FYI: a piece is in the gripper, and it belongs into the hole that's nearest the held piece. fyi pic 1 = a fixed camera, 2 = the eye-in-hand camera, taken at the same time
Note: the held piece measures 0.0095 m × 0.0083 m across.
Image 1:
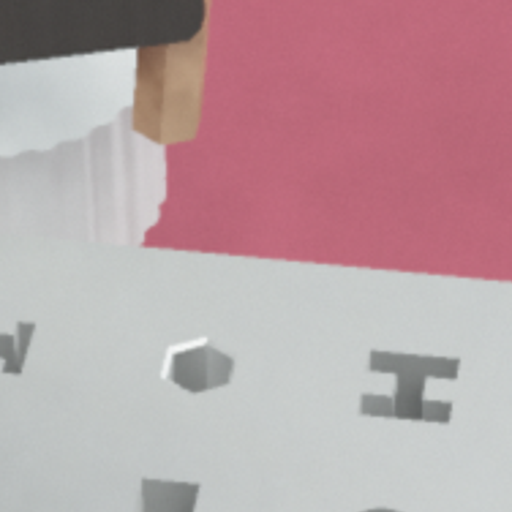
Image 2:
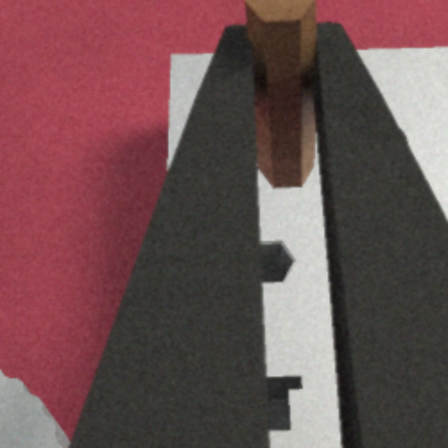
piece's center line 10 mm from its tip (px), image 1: (171, 61)
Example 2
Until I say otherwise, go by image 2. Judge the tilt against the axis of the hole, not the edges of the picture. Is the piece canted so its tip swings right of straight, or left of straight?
Right
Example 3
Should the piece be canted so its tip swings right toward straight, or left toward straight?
Left
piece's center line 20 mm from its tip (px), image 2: (283, 91)
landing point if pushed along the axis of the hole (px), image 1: (177, 373)
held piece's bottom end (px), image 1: (166, 122)
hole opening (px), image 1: (199, 365)
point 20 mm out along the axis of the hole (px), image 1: (195, 258)
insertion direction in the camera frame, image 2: [-0.01, 0.60, 0.80]
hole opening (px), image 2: (270, 261)
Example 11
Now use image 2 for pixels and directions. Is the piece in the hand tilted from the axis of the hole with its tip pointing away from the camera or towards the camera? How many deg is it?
5 deg towards
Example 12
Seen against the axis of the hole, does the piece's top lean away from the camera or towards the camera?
away
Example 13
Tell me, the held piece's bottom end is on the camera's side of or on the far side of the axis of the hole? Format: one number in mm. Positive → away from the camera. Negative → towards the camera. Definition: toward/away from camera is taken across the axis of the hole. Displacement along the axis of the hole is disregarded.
-2.6
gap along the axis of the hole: 45.1 mm
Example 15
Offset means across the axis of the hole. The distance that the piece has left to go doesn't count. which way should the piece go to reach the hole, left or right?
left
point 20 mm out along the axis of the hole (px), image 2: (271, 219)
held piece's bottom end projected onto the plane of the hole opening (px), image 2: (279, 273)
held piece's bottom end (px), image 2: (286, 167)
